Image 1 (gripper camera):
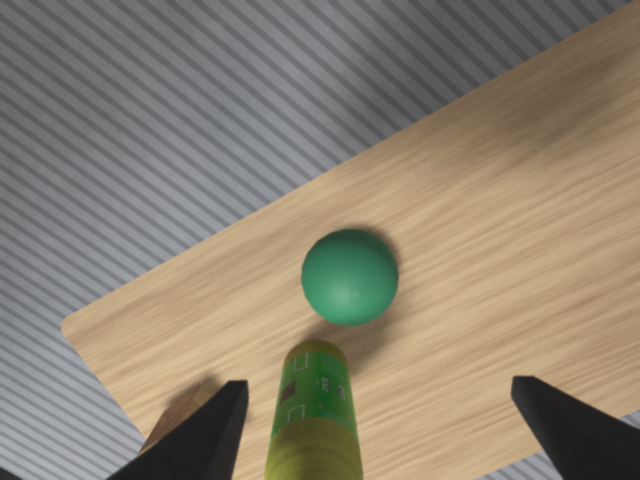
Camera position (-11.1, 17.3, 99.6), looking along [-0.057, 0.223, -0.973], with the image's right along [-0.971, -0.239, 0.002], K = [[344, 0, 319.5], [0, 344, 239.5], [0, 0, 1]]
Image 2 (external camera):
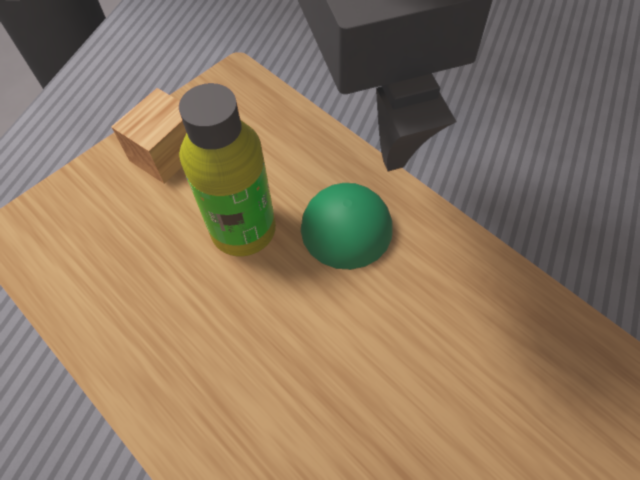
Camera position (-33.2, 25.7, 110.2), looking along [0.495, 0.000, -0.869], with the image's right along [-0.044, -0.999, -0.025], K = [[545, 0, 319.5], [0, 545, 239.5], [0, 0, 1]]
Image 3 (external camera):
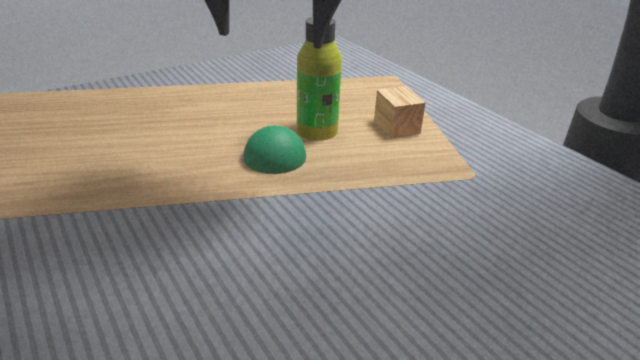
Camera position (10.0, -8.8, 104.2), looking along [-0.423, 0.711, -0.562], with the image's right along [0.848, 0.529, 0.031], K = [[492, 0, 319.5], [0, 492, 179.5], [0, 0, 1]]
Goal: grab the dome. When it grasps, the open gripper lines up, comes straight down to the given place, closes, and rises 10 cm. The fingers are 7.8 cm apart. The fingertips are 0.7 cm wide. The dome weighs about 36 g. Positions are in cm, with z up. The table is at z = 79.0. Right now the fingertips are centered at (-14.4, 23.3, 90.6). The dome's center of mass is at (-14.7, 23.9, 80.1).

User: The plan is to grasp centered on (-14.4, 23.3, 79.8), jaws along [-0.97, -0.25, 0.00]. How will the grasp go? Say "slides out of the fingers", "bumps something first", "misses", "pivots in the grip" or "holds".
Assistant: holds
